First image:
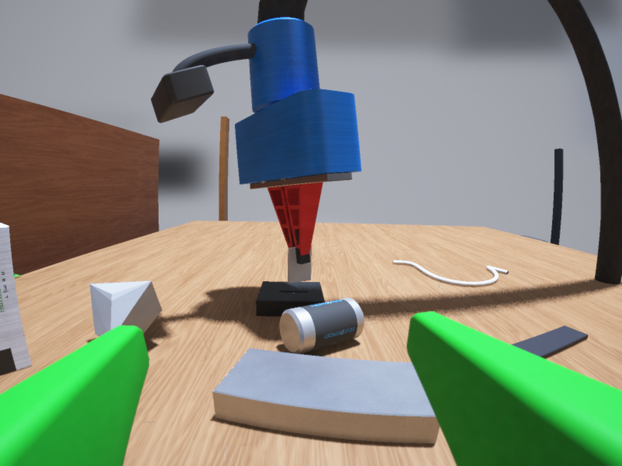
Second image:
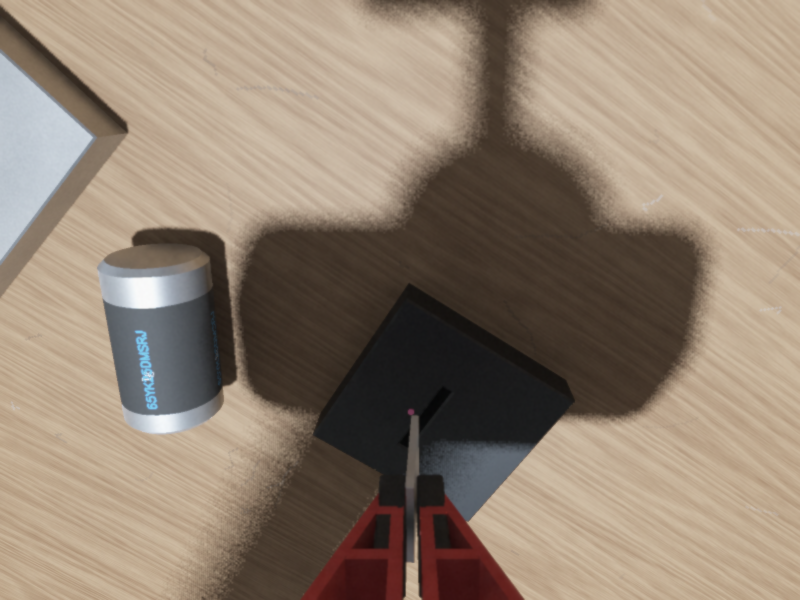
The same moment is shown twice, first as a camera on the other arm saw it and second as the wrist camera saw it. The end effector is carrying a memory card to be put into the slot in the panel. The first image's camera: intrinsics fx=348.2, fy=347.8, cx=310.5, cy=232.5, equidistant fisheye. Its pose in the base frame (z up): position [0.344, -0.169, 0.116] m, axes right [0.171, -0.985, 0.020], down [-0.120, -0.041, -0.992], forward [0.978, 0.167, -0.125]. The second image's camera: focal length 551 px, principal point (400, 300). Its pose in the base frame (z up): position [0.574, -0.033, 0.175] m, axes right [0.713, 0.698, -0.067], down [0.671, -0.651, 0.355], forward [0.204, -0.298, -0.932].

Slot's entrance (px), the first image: (293, 291)
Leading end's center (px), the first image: (299, 281)
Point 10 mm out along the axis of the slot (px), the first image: (293, 281)
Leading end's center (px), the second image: (415, 449)
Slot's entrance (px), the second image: (424, 419)
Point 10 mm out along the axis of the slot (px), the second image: (424, 438)
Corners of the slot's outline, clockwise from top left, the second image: (442, 387), (451, 393), (408, 449), (399, 444)
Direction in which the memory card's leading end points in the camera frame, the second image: [0.07, -0.35, 0.93]
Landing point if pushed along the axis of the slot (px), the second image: (416, 431)
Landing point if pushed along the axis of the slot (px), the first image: (299, 291)
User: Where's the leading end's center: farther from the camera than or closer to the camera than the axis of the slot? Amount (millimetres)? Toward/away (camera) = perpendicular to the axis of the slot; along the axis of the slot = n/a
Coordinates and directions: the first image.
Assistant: 0 mm
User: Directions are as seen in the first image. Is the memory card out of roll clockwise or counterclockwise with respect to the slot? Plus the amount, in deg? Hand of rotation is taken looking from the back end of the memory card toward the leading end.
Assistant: Counterclockwise, 33°
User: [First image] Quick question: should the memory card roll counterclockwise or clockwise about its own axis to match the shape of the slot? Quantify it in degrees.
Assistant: Clockwise, 33°
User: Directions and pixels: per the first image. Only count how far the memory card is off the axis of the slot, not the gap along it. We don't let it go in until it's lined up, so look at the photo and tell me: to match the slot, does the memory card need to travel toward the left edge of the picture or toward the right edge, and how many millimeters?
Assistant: Toward the left edge, 5 mm
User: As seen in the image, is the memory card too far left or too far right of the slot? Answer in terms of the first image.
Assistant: Too far right
